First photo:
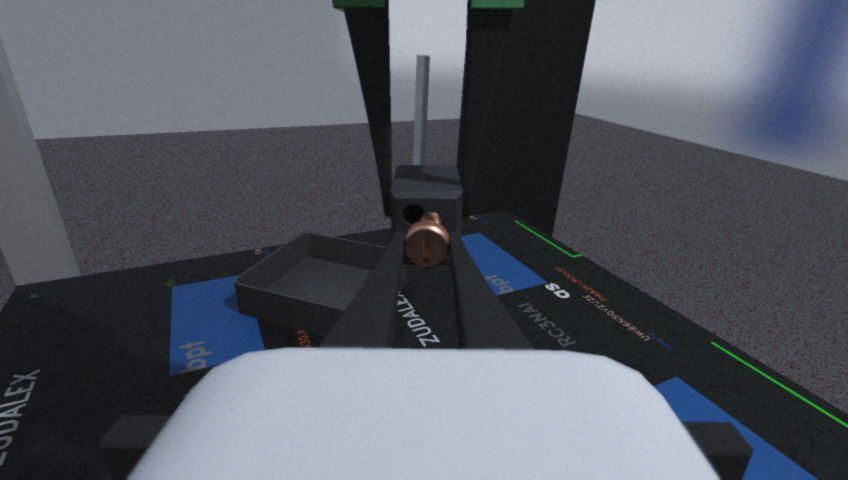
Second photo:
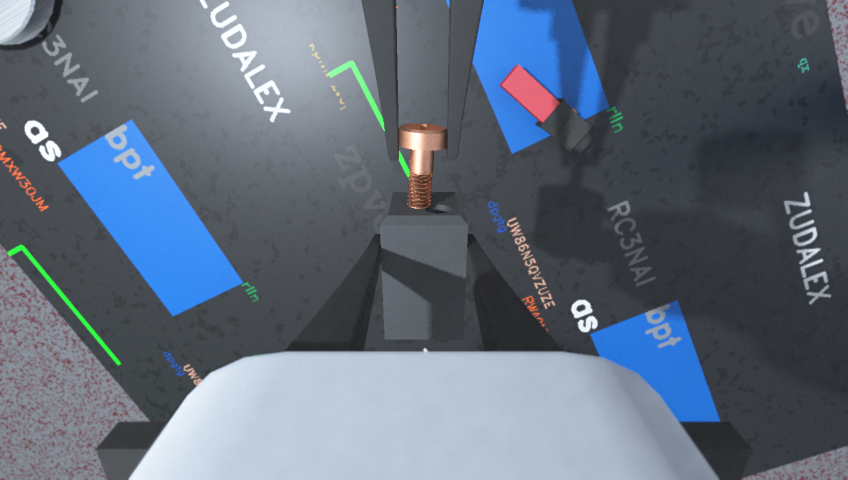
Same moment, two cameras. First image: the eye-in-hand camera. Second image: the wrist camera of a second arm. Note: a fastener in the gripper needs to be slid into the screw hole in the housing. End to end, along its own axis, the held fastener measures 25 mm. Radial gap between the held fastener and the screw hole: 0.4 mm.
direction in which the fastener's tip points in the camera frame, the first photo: [0.07, -0.38, 0.92]
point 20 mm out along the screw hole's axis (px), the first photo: x=412, y=235
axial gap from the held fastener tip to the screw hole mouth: 0.4 mm
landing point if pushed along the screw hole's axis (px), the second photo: x=418, y=206
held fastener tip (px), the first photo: x=430, y=221
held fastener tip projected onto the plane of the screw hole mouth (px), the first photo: x=430, y=221

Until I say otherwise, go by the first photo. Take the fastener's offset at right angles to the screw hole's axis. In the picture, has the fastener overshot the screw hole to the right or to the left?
It has overshot to the right.
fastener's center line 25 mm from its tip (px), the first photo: x=426, y=247
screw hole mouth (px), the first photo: x=414, y=215

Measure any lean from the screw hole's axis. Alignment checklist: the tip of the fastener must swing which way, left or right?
left

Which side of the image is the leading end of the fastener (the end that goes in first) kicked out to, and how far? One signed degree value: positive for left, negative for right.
-3°

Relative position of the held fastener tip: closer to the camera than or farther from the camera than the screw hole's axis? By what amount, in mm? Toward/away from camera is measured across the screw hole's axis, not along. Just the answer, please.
farther, 2.1 mm

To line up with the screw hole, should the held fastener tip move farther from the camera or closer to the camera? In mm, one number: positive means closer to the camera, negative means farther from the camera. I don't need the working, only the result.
2.1
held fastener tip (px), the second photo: x=418, y=205
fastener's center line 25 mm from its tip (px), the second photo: x=423, y=128
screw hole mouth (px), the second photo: x=438, y=208
